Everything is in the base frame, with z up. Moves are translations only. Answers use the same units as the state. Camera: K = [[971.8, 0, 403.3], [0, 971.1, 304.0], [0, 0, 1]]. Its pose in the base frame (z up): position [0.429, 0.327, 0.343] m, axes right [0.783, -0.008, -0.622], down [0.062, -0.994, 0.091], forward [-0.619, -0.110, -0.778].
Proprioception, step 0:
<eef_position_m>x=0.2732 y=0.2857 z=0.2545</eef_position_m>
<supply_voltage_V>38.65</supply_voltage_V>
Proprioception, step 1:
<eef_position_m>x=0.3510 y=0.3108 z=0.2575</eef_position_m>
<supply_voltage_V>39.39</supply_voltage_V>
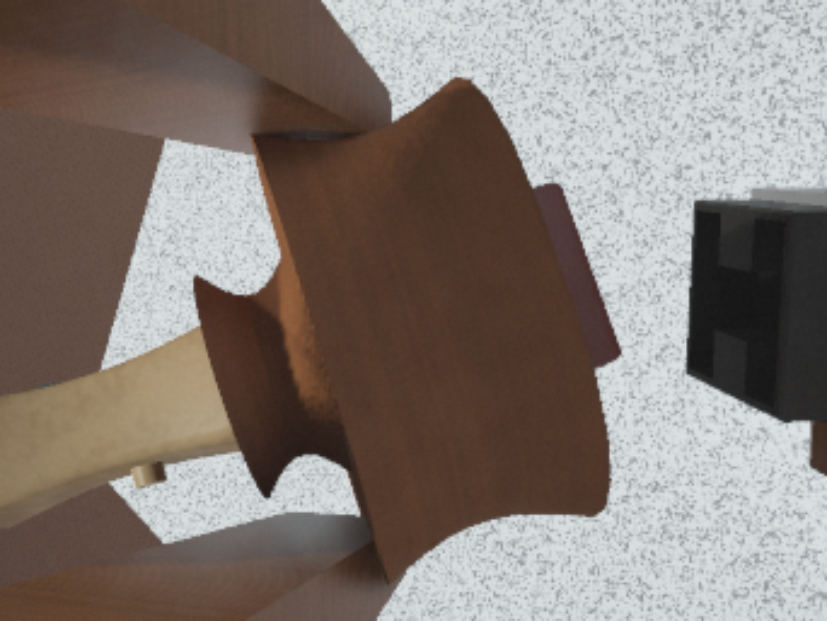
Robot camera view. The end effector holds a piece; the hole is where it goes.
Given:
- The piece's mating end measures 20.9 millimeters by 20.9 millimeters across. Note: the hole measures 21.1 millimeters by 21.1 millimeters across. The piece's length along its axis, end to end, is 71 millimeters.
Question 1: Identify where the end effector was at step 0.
x=0.2732 y=0.2857 z=0.2545
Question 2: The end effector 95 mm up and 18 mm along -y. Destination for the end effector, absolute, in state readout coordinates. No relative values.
x=0.3510 y=0.2928 z=0.3525
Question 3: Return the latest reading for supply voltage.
39.39 V
